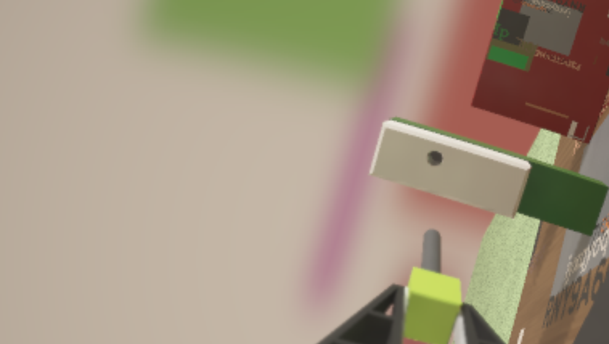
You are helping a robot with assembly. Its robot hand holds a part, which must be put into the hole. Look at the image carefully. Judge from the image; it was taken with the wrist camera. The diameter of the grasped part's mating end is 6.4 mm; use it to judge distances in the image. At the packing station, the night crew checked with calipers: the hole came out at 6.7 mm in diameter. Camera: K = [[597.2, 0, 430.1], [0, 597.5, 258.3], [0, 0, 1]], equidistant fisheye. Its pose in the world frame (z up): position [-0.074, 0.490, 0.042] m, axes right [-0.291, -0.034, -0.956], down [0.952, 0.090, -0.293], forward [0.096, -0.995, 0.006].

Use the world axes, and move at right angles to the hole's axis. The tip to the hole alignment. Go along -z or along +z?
+z
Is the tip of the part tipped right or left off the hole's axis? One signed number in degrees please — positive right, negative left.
-4
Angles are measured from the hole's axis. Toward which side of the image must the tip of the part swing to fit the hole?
Right
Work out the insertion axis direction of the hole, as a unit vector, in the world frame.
[-0.19, -0.98, 0.00]
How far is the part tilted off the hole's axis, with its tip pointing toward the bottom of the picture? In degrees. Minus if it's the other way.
-6
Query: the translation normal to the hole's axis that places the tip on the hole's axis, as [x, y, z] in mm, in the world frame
[-20.7, 4.1, 9.6]
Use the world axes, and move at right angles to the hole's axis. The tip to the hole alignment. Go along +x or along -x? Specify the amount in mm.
-x, 20.7 mm
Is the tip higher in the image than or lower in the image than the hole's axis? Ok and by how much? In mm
lower, 23.0 mm
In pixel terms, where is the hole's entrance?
(434, 158)
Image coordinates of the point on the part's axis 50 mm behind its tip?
(430, 293)
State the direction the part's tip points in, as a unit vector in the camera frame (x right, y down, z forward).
[0.01, -0.37, 0.93]
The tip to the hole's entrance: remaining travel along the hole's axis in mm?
Unclear from nearly end-on: about 31 to 59 mm. A side view would settle it.
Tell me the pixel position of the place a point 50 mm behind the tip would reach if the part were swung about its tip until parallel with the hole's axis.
(416, 277)
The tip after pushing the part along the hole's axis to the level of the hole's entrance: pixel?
(442, 209)
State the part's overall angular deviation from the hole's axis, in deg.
7°
